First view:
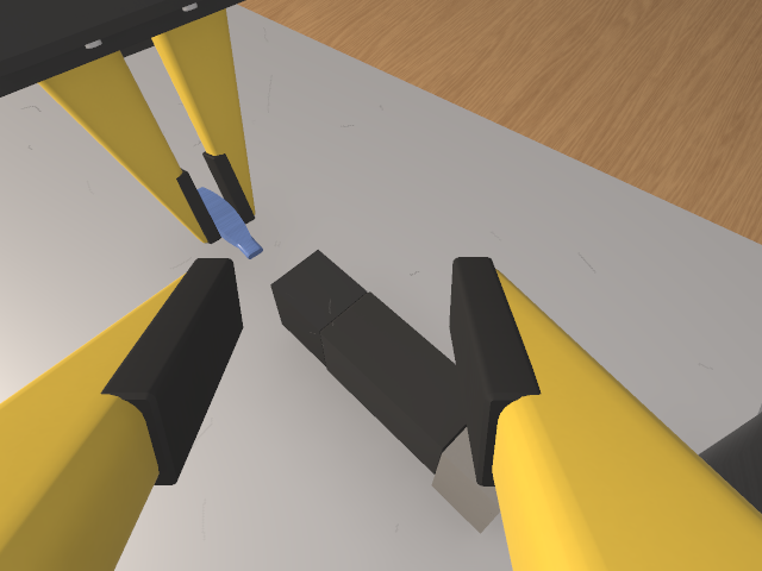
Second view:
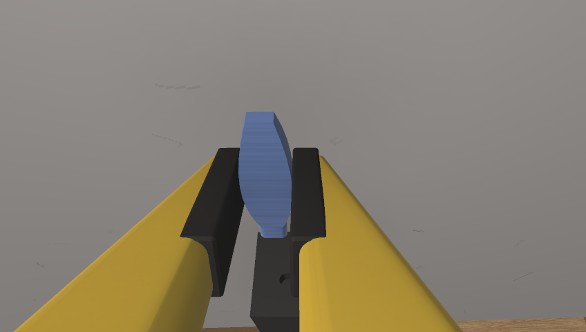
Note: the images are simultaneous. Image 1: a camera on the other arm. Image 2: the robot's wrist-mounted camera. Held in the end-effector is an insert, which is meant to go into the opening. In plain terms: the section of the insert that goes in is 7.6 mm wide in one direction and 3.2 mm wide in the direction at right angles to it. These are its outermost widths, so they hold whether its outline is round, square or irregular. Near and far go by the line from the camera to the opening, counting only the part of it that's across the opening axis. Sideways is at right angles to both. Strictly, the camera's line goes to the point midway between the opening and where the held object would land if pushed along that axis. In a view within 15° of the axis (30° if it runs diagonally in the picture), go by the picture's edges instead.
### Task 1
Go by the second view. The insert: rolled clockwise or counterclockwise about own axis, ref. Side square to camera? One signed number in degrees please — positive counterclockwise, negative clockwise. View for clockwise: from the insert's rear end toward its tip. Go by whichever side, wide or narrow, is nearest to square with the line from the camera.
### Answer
-9

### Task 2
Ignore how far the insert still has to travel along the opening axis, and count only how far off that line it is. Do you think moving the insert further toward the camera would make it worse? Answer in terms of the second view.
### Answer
No

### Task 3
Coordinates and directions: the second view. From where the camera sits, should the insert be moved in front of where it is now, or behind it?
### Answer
in front

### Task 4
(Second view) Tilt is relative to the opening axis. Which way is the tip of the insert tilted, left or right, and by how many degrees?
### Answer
Left, 4 degrees

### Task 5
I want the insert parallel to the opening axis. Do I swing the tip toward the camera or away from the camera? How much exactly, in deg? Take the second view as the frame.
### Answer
Toward, 1°

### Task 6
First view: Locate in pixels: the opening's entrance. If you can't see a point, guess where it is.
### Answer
(301, 281)

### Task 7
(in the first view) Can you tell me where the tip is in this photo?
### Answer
(255, 253)

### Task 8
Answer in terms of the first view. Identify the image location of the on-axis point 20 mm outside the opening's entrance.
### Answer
(269, 252)

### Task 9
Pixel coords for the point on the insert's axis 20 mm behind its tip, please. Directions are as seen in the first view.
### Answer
(229, 225)

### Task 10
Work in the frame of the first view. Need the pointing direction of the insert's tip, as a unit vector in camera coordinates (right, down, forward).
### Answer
[0.66, 0.63, -0.41]

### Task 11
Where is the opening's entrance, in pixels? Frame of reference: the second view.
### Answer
(292, 279)

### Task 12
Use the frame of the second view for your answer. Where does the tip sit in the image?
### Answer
(274, 233)

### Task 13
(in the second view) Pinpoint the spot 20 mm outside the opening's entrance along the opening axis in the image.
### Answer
(286, 255)

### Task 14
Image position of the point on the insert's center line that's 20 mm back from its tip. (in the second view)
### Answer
(269, 195)

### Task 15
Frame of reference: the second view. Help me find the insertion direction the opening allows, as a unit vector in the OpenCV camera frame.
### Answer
[0.08, 0.60, 0.80]

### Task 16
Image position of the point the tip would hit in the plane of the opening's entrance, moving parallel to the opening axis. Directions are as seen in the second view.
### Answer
(283, 268)

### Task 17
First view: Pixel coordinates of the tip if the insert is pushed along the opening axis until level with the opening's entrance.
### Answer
(296, 291)

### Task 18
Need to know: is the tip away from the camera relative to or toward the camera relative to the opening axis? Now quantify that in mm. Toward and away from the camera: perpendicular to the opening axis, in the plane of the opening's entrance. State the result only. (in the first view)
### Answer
Away, 2.7 mm

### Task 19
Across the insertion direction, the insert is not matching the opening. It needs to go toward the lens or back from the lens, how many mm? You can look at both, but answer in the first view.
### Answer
Toward the lens, 2.7 mm.
